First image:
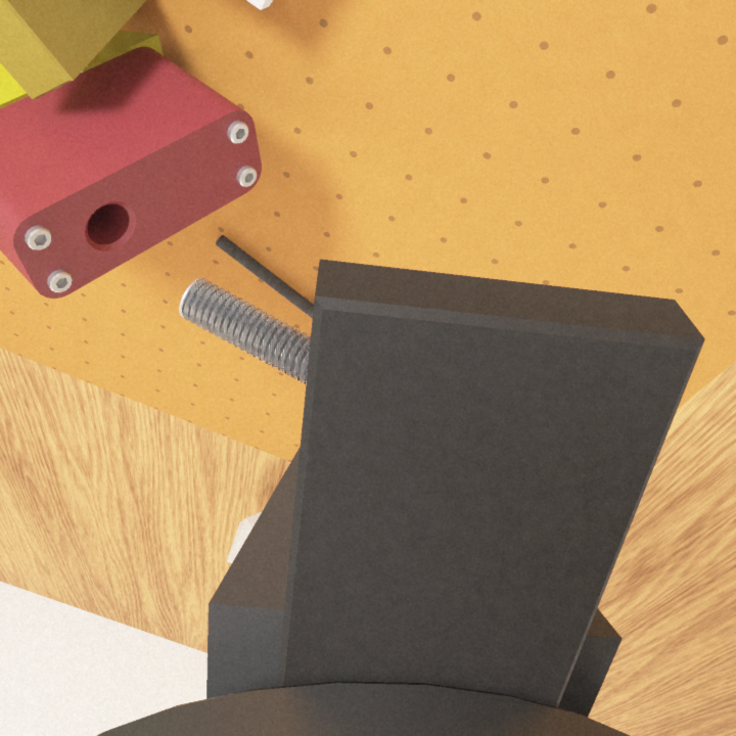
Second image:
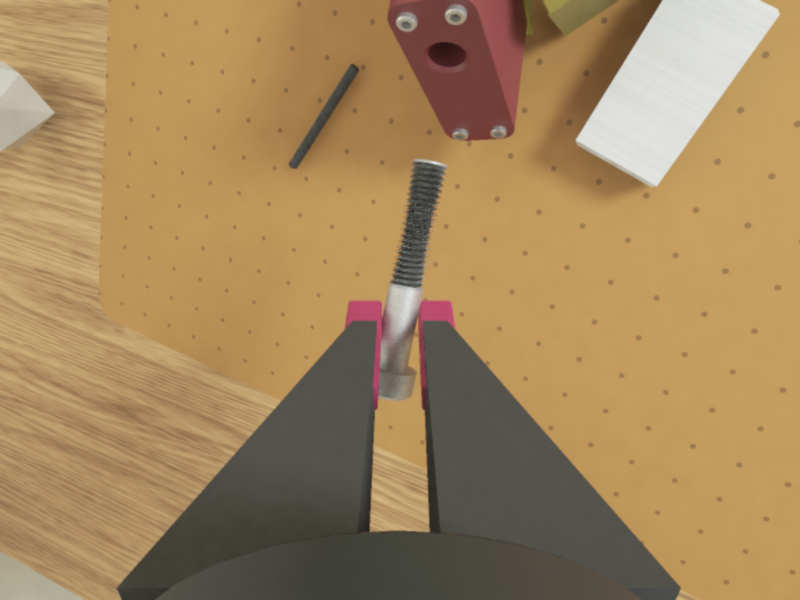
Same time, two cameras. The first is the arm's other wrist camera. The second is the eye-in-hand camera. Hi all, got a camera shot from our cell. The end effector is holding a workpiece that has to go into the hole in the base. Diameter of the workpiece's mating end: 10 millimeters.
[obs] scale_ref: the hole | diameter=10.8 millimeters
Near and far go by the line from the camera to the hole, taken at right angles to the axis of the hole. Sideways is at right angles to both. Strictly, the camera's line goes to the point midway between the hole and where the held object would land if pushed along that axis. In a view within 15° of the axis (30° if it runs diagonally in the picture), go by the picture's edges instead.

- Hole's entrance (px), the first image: (111, 226)
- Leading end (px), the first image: (192, 297)
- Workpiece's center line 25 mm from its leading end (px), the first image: (290, 350)
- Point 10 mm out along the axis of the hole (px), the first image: (133, 247)
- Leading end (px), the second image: (430, 162)
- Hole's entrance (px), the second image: (446, 58)
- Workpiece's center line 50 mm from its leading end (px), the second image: (395, 340)
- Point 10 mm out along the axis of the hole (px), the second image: (441, 88)
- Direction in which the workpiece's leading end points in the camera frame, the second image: [0.19, -0.97, -0.12]
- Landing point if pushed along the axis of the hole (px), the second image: (446, 60)
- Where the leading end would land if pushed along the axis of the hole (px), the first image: (114, 226)
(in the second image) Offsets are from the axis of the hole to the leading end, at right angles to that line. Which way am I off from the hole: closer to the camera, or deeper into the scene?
Deeper into the scene.
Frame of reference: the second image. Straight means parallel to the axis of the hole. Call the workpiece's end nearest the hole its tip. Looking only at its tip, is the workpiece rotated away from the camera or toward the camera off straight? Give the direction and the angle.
Toward the camera, 21°
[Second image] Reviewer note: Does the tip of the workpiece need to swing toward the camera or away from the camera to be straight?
The tip needs to swing 21° away from the camera.
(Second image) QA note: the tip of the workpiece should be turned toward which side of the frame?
Left
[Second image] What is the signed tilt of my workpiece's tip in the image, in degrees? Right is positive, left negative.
2°
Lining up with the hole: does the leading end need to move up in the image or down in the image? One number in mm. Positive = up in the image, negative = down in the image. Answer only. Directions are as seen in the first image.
-0.7
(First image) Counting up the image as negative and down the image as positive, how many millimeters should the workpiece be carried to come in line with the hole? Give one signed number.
+0.7 mm
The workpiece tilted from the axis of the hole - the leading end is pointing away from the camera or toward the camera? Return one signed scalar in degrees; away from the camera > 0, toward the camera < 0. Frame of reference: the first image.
-16
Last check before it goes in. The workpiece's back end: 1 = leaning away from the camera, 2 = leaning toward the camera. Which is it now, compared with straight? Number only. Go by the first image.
1
